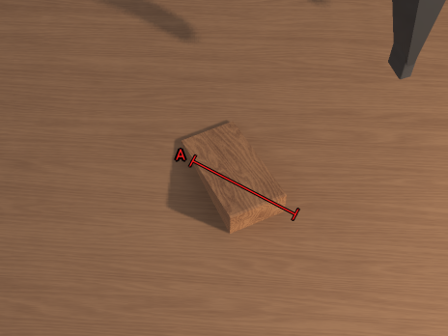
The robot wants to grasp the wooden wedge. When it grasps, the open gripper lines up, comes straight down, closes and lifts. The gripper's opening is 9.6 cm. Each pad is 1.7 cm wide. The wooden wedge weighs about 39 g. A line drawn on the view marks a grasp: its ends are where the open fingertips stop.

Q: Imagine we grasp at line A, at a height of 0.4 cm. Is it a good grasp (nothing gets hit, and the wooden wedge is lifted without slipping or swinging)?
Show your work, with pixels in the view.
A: Open fingertips: (192, 160) and (295, 214)
Way in: a finger hits the wooden wedge at (192, 157).
Answer: No.
